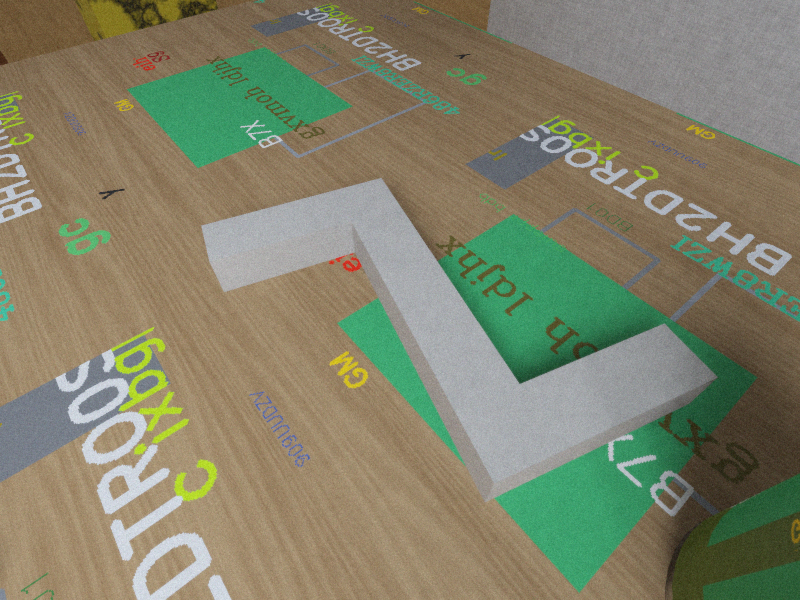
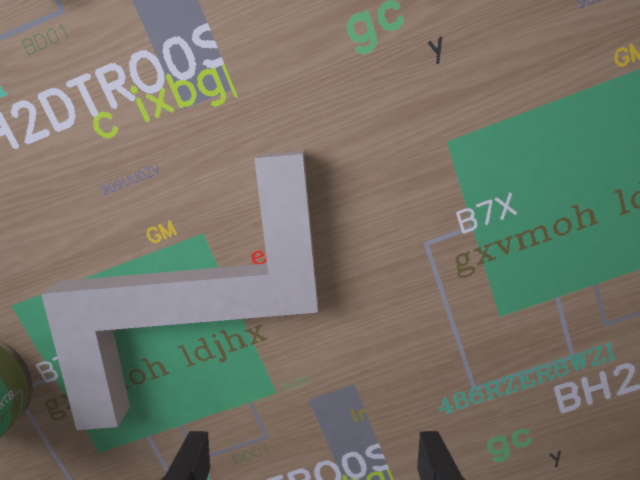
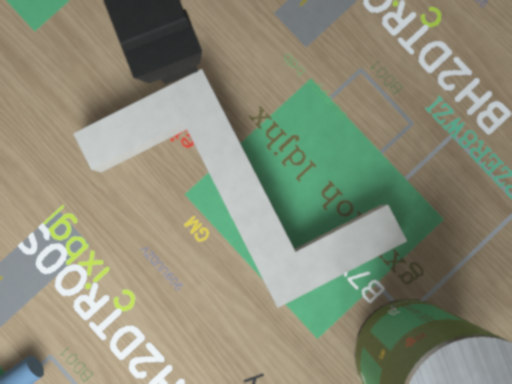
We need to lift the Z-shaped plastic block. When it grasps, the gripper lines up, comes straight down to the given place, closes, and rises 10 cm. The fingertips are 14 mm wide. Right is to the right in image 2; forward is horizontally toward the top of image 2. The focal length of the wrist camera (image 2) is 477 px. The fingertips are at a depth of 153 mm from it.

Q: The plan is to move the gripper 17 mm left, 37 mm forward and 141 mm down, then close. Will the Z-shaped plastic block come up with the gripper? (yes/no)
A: yes

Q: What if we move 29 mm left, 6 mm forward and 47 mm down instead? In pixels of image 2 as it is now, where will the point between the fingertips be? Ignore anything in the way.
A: [243, 358]

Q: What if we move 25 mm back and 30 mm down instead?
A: [314, 450]
